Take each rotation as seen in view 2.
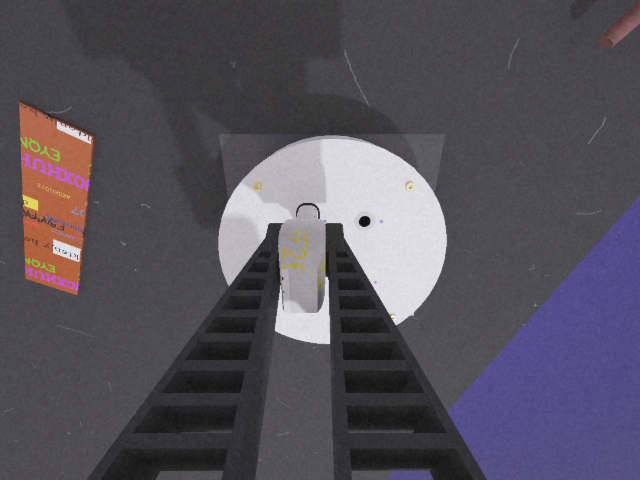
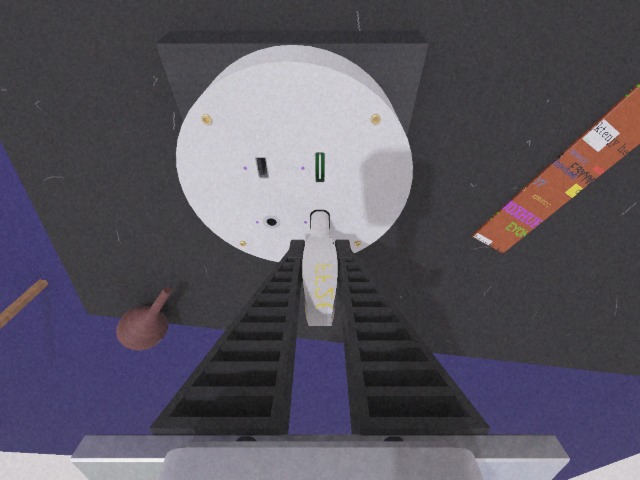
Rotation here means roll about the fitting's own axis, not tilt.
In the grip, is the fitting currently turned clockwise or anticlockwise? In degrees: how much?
0.0°
